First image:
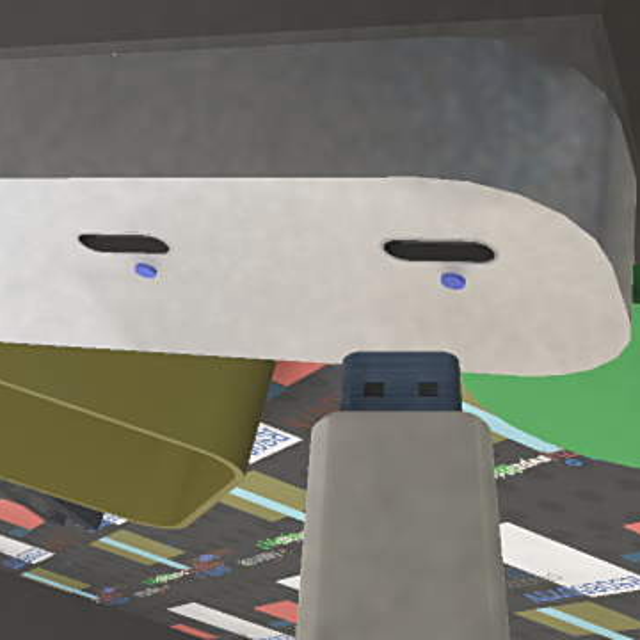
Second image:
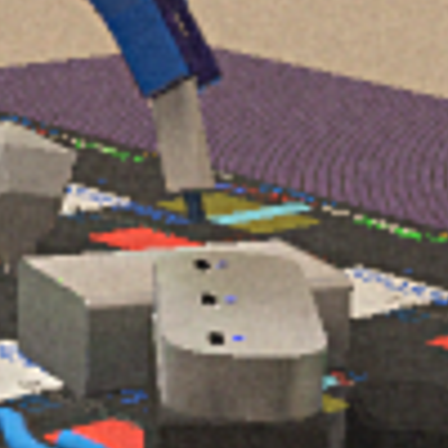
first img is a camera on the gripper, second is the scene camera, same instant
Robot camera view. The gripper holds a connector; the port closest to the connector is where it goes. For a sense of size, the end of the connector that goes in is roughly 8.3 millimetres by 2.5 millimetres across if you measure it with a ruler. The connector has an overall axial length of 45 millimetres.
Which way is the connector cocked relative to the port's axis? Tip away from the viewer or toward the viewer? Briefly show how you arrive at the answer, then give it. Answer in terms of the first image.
If it were straight, the connector would be seen about 68° from end-on
It's seen about 51° from end-on
Its back end leans 68 - 51 = 17° toward the viewer, so its tip points away from the viewer
So: Away
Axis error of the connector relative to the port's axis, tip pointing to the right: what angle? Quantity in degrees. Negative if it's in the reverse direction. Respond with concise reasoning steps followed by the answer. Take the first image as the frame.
Tip at (400, 361)
10 mm back along its center line: (401, 494)
If it were straight, that would be at (371, 512)
The difference has a component of 26.4 px to the right
At about 15.9 px/mm, that's 26.4 / 15.9 = 1.7 mm
Its back end leans asin(1.7 / 10) = 10° that way, so its tip points to the left
So: -10
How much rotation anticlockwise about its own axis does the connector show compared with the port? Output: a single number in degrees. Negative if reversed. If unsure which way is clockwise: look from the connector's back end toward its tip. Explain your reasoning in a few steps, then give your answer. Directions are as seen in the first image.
Across its tip, its midline runs from (342, 361) to (458, 361)
Matched to the port, that would run from (345, 371) to (456, 349)
So it's rolled about 16° clockwise
So: -16
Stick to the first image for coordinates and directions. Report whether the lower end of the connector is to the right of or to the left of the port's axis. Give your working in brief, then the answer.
Tip at (400, 361), port at (438, 250)
Gap along the axis ≈ 9.5 mm
Pushed straight in, it lands at (424, 240)
Its miss has a component of 16.0 px to the left
Scale that way ≈ 13.04 px/mm
Offset = 16.0 / 13.04 = 1.2 mm
So: Left
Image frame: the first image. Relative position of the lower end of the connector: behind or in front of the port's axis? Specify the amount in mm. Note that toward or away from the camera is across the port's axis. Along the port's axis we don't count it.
In front, 1.1 mm
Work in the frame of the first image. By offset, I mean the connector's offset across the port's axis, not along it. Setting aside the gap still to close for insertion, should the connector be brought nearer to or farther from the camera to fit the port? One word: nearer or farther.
farther
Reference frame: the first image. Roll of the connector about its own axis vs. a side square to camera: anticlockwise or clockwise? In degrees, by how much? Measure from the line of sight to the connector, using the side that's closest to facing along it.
0 degrees
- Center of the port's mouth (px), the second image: (202, 264)
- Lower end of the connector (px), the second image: (197, 222)
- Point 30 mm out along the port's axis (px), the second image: (209, 128)
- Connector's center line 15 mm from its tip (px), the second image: (184, 153)
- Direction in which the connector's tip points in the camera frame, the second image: [0.19, 0.98, 0.12]
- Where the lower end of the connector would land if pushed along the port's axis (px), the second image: (195, 265)
